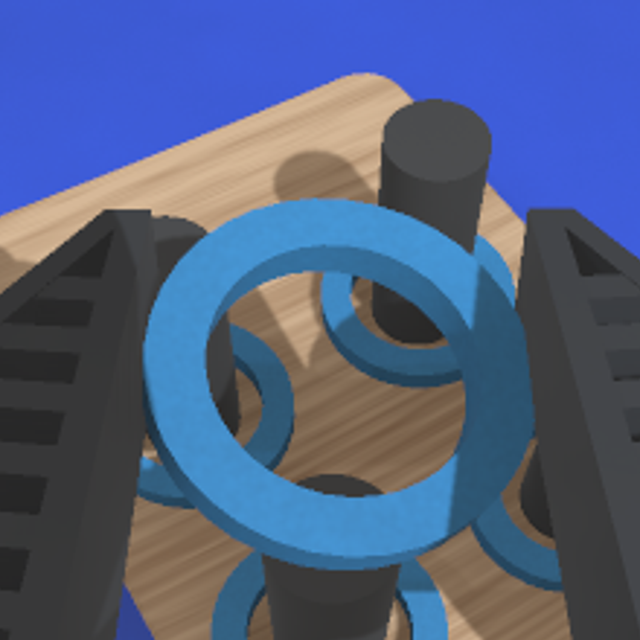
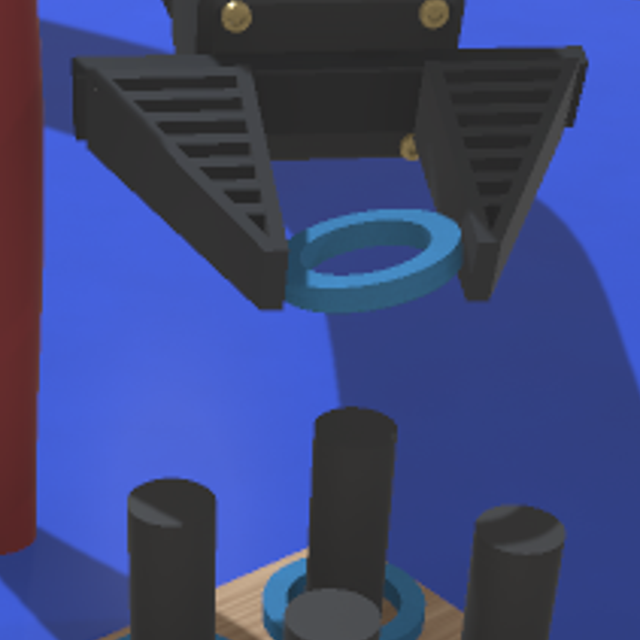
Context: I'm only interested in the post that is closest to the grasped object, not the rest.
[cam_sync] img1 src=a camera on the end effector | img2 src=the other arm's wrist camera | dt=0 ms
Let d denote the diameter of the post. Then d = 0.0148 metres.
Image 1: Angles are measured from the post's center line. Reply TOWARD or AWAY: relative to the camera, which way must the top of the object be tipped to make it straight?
AWAY

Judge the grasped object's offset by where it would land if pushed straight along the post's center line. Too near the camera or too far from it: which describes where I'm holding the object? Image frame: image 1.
Too far from it.

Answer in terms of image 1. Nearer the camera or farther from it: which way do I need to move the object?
Nearer the camera.

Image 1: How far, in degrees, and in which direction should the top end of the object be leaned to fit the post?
11° to the left
